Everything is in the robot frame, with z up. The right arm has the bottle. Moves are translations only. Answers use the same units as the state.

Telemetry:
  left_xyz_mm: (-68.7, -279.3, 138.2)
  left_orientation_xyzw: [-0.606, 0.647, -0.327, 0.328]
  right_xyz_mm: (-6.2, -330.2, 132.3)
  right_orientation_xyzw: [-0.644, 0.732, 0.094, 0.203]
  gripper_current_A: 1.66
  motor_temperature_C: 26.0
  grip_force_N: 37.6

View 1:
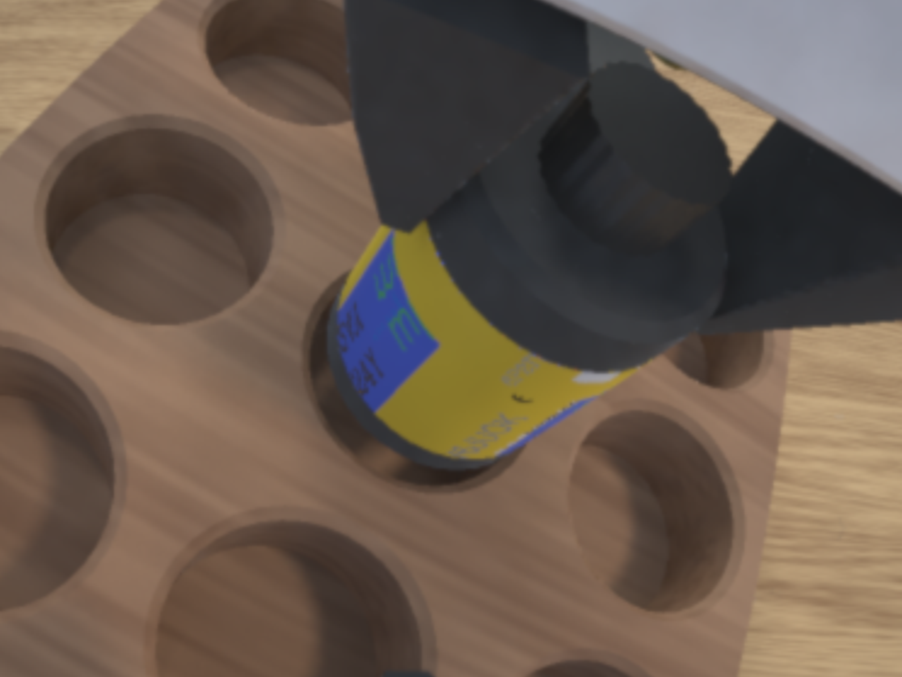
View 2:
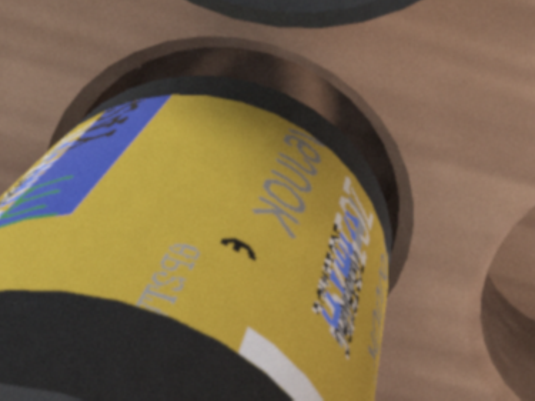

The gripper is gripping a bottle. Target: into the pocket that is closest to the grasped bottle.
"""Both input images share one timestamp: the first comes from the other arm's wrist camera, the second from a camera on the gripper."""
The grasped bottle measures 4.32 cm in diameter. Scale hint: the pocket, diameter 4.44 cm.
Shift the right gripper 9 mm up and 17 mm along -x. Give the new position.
(-23.2, -330.2, 141.3)
